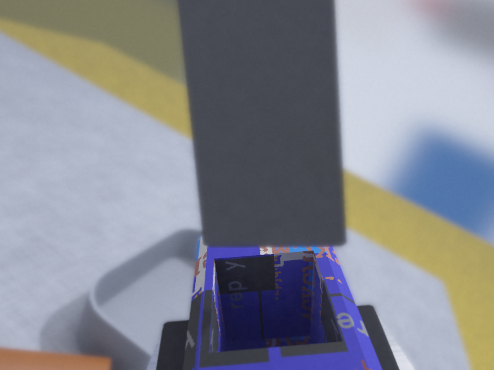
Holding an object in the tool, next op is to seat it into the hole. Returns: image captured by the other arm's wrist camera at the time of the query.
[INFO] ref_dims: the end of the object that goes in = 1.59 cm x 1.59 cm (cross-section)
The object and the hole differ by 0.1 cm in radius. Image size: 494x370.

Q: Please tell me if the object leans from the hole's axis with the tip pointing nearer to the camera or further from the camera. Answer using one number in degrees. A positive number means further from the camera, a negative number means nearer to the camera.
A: -22.1
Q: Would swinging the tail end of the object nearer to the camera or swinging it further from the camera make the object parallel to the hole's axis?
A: nearer
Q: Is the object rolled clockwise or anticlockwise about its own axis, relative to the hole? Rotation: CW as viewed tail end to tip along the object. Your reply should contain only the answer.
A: clockwise
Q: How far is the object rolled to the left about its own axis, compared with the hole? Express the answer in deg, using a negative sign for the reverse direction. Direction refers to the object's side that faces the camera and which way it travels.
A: +14.0
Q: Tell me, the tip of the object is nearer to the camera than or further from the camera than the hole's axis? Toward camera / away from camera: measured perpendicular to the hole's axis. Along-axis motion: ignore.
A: nearer
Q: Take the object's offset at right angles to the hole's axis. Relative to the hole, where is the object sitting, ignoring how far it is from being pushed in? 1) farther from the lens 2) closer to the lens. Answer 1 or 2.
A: 2
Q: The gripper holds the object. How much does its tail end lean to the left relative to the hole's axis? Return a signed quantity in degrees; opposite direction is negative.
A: +2.4
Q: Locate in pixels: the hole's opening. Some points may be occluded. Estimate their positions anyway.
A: (269, 294)
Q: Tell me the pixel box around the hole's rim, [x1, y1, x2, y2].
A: [209, 250, 342, 352]
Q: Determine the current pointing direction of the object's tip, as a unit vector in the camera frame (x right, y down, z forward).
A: [0.09, 0.99, 0.13]
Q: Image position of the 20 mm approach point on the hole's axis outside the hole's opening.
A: (264, 184)
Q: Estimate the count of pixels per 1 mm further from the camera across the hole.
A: 5.1
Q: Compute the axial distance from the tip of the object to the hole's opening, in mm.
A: 14.0 mm
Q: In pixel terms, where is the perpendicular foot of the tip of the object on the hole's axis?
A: (265, 222)
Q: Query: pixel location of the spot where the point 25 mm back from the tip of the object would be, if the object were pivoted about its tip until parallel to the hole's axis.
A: (276, 21)
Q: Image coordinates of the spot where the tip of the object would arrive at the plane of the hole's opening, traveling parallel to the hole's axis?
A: (282, 300)
